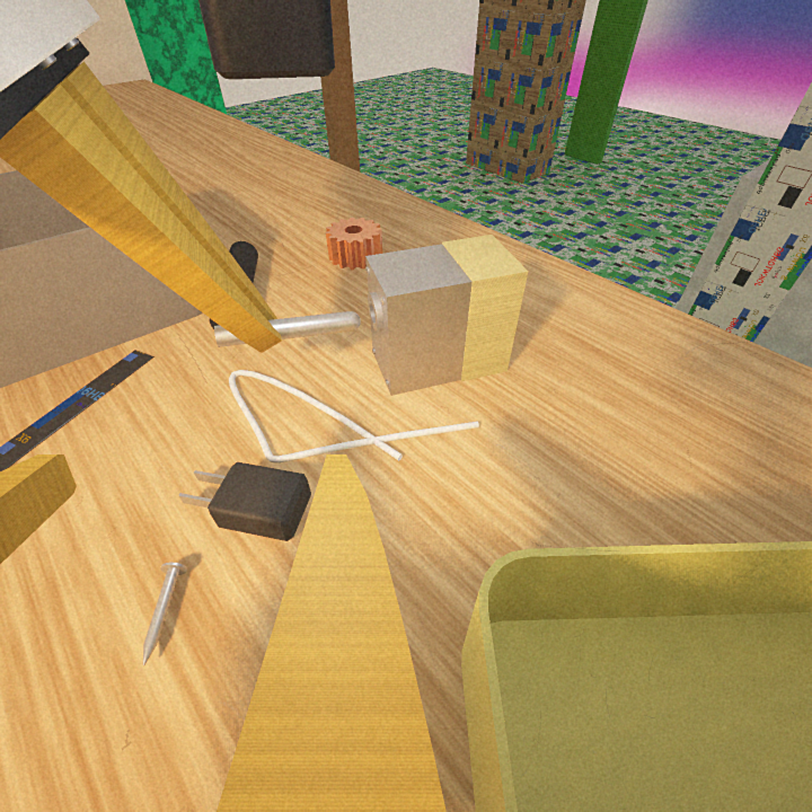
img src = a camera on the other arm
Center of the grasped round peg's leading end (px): (360, 320)
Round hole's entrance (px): (372, 312)
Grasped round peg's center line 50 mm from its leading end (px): (261, 331)
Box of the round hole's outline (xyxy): [369, 300, 375, 323]
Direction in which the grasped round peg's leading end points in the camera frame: [0.96, -0.16, 0.24]
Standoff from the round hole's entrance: 8 mm
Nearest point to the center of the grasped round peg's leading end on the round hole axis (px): (358, 314)
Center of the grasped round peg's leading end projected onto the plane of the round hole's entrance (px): (374, 317)
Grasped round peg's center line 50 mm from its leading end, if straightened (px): (262, 338)

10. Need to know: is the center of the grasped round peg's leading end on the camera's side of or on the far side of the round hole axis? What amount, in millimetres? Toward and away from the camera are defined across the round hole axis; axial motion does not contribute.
Unclear from this view: probably between 12 mm to the camera's side and 3 mm to the far side. A closer look or another angle would help.

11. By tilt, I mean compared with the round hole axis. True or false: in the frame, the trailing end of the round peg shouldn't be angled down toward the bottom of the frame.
False
